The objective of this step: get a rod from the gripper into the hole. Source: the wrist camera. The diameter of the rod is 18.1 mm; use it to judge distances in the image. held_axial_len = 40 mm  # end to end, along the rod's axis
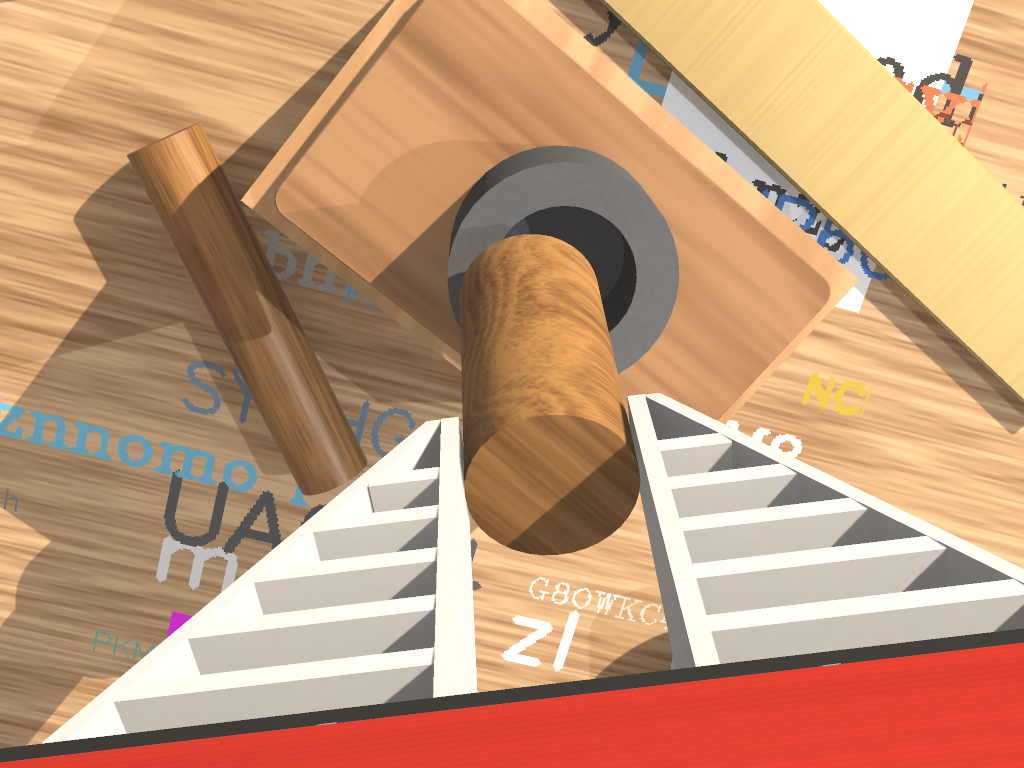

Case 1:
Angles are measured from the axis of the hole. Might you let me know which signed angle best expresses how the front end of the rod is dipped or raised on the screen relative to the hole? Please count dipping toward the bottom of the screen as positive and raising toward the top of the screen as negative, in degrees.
-14°
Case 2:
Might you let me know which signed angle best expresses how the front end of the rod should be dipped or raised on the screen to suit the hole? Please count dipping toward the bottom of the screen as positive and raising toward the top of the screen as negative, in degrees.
+14°
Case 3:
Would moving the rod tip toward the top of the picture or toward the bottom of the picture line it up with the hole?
Up
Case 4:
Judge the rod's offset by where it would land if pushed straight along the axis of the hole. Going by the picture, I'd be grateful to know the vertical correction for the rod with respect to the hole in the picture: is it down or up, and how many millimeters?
Up, 1.8 mm
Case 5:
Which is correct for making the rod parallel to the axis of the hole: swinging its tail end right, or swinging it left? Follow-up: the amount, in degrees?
1 degree left
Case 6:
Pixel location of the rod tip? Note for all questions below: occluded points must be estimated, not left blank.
(529,297)
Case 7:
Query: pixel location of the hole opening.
(563,278)
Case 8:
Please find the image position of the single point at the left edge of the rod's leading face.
(459,298)
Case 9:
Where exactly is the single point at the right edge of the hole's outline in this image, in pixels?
(636,278)
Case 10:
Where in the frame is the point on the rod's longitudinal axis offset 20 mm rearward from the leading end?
(539,380)
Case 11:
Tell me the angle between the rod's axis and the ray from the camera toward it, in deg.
29
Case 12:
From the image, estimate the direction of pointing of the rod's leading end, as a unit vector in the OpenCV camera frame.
[-0.05, -0.54, 0.84]
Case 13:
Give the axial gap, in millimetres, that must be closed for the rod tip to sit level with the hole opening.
Unclear when looking along the axis: probably 0 to 16 mm. A look from the side would settle it.
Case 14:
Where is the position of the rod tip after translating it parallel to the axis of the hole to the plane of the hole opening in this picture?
(528,292)
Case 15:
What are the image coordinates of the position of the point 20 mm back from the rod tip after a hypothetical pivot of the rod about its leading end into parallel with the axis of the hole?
(536,341)
